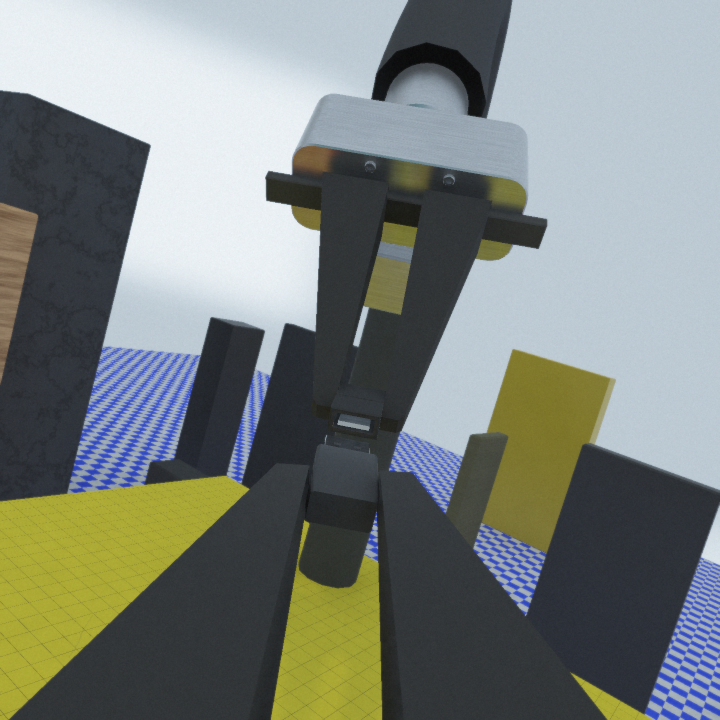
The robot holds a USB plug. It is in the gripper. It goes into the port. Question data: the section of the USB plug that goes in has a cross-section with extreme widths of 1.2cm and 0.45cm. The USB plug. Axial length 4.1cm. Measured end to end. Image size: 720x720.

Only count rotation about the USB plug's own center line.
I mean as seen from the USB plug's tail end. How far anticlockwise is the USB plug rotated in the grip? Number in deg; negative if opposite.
-7
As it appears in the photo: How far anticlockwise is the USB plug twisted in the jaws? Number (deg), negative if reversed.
-7
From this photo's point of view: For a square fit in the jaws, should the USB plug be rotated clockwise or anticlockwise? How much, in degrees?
anticlockwise, 7°
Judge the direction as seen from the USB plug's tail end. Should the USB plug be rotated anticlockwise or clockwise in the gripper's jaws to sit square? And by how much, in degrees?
anticlockwise, 7°
